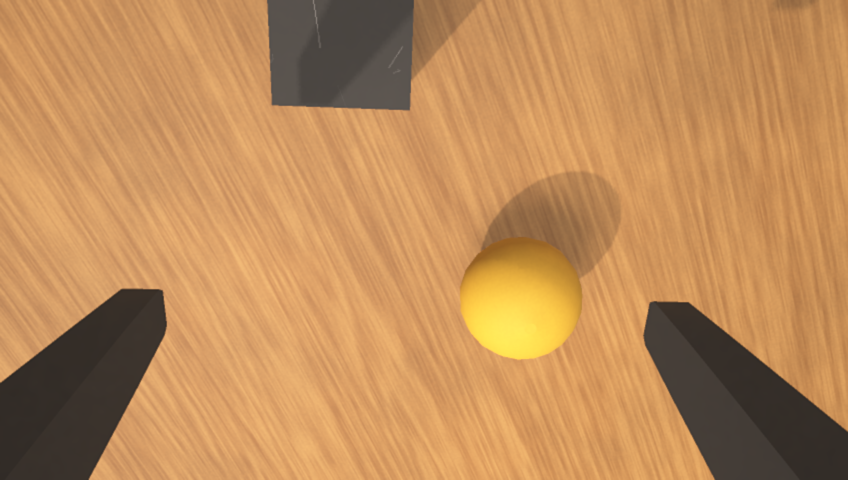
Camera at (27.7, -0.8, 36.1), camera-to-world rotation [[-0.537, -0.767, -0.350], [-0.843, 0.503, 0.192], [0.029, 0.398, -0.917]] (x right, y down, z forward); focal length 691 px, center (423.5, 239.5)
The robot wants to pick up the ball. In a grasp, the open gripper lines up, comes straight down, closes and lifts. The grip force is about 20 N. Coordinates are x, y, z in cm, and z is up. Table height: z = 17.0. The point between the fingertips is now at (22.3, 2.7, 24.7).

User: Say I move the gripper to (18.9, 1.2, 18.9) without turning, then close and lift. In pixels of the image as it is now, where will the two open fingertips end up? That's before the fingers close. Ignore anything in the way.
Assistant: (353, 270) and (678, 278)

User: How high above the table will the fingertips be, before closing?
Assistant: 1.9 cm

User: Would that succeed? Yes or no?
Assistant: Yes

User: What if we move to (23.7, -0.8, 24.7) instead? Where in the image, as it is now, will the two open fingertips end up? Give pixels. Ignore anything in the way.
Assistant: (267, 146) and (791, 164)

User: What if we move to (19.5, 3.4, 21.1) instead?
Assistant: (261, 334) and (620, 341)

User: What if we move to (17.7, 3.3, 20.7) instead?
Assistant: (310, 371) and (650, 378)

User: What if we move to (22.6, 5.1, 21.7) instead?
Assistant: (113, 283) and (506, 293)

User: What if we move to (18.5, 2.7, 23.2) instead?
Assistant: (298, 399) and (695, 406)

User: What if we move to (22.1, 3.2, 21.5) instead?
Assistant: (194, 254) and (585, 265)

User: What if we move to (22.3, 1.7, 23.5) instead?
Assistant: (222, 255) and (673, 267)
